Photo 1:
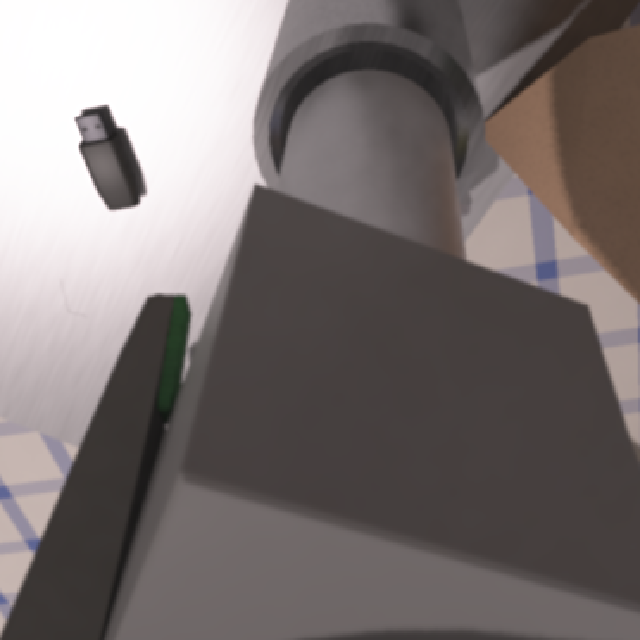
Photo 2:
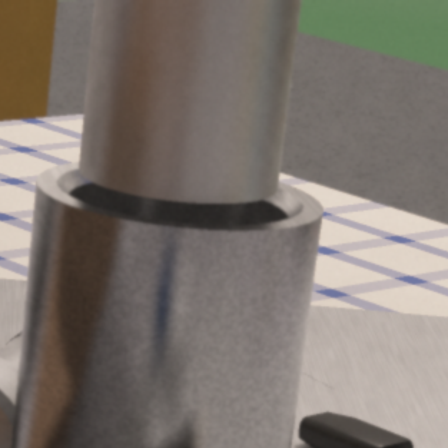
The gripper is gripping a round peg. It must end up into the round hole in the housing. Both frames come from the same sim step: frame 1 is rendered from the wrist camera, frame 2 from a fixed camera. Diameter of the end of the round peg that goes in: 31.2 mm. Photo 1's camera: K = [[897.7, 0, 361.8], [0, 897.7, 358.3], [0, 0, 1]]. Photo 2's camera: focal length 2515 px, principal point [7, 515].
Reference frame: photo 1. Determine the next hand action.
It's lined up and straight, so guide it straight in.
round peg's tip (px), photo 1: [369, 150]
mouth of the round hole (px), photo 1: [368, 142]
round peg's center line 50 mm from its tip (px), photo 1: [363, 294]
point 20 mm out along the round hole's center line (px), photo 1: [366, 189]
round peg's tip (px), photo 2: [178, 178]
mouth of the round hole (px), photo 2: [179, 193]
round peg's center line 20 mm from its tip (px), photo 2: [192, 50]
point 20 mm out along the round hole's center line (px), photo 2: [194, 65]
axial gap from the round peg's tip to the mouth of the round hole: 2 mm
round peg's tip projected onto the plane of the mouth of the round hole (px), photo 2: [176, 192]
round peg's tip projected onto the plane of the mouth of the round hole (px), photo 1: [369, 145]
